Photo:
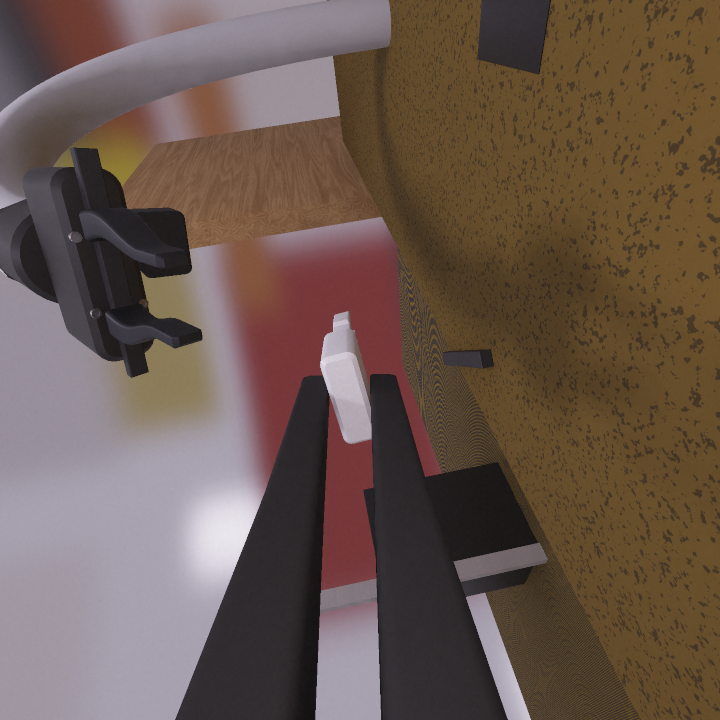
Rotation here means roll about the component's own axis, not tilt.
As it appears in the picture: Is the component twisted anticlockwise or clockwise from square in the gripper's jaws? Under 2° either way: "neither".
anticlockwise

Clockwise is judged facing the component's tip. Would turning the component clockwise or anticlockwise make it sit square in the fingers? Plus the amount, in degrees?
13° anticlockwise

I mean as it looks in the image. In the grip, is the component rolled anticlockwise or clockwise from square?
anticlockwise

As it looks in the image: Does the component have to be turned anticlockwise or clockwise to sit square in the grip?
clockwise
